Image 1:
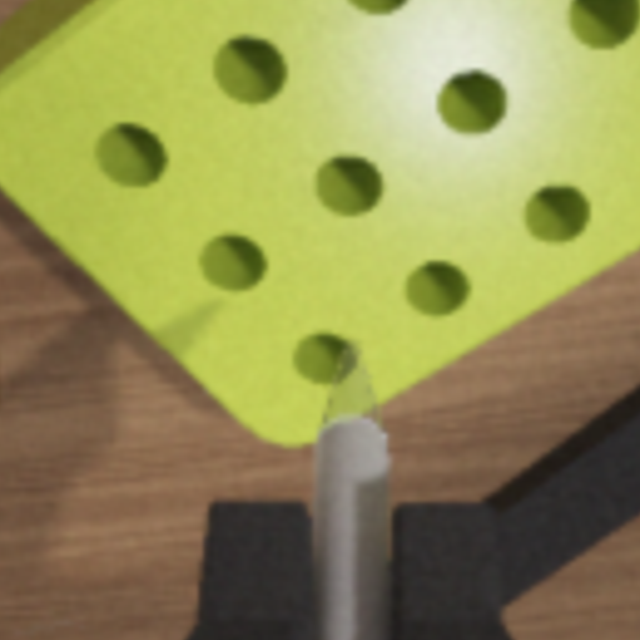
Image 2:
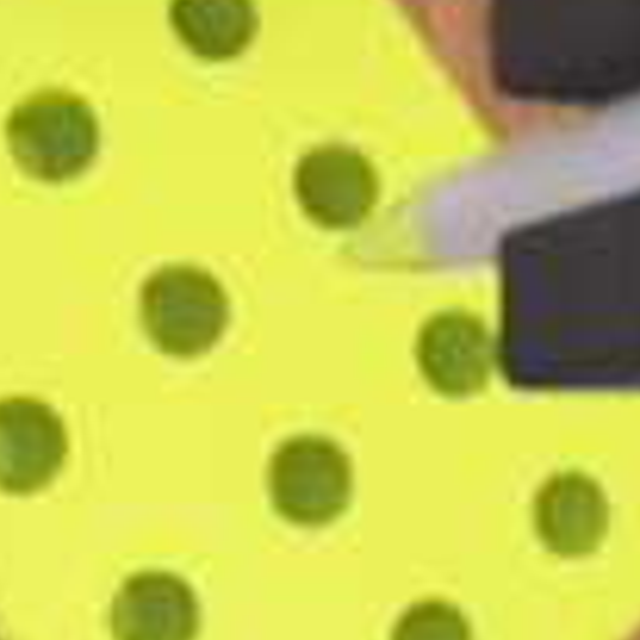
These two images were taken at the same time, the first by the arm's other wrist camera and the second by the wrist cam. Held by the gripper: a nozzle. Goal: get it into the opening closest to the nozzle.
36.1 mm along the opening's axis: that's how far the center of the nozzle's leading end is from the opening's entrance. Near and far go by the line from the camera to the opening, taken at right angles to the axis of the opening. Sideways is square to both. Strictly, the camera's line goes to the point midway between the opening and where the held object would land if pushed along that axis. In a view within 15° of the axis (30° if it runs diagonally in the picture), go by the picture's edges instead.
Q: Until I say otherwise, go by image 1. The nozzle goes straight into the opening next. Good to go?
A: Yes. It's lined up and straight, so slide it straight in.
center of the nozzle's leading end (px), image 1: (352, 342)
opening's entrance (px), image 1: (349, 185)
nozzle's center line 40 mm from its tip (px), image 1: (351, 572)
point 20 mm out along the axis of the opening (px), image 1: (348, 266)
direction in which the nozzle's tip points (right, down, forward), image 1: [-0.06, -0.70, 0.72]
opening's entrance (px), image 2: (183, 309)
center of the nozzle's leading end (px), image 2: (343, 258)
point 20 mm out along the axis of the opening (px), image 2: (266, 280)
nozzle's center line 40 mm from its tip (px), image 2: (617, 167)
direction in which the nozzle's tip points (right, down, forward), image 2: [-0.46, 0.00, 0.89]
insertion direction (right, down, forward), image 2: [-0.46, 0.00, 0.89]
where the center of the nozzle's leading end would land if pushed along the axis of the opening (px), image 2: (179, 315)
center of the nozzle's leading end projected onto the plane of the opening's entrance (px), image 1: (353, 188)
